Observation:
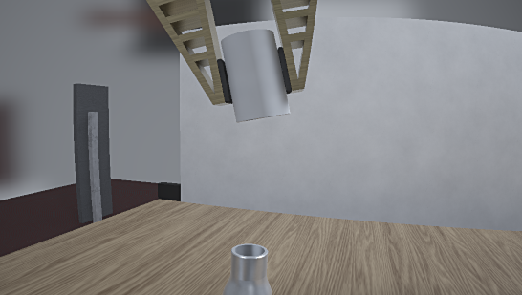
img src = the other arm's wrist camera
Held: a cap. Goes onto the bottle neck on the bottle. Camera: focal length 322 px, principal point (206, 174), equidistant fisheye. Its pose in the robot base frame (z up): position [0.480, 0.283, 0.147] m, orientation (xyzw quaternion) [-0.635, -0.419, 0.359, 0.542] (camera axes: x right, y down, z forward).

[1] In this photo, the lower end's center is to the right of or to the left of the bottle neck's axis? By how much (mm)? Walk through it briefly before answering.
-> Lower end at (263, 118), bottle neck at (249, 250)
Gap along the axis ≈ 52.0 mm
Pushed straight on, it lands at (259, 249)
Its miss has a component of 9.9 px to the right
Scale that way ≈ 2.48 px/mm
Offset = 9.9 / 2.48 = 4.0 mm
Answer: right, 4.0 mm

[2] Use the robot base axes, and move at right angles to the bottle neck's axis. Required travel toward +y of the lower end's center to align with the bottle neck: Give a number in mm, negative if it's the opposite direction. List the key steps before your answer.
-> Move to the right ≈ -4.0 mm, along [0.53, 0.85, 0.00]
Move away from the viewer ≈ -0.8 mm, along [-0.85, 0.53, 0.00]
y: -4.0 × 0.85 + -0.8 × 0.53 = -3.8 mm
Answer: -3.8

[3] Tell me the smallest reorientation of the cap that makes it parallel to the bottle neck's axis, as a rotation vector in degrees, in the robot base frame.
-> [-10, 5, 0]

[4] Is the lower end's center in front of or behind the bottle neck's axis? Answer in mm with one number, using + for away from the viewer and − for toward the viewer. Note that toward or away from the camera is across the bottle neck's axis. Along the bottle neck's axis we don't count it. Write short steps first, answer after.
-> Lower end at (263, 118), bottle neck at (249, 250)
Gap along the axis ≈ 52.0 mm
Pushed straight on, it lands at (259, 249)
Its miss has a component of 0.8 px away from the viewer
Scale that way ≈ 0.94 px/mm
Offset = 0.8 / 0.94 = 0.9 mm
Answer: 0.9

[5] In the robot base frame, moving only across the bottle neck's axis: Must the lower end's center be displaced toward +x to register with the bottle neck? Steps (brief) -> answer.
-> Move to the right ≈ -4.0 mm, along [0.53, 0.85, 0.00]
Move away from the viewer ≈ -0.8 mm, along [-0.85, 0.53, 0.00]
x: -4.0 × 0.53 + -0.8 × -0.85 = -1.4 mm
Answer: no

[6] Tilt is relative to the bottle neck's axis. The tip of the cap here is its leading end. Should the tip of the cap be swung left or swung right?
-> It should be swung left.

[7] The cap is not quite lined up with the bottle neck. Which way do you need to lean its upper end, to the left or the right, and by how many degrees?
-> To the right, 11°

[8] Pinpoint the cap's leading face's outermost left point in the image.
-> (236, 122)

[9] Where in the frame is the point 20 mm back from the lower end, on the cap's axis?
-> (253, 66)

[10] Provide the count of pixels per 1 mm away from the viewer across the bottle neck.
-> 0.9

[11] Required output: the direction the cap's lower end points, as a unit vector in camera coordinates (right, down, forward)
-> [0.19, 0.97, 0.14]
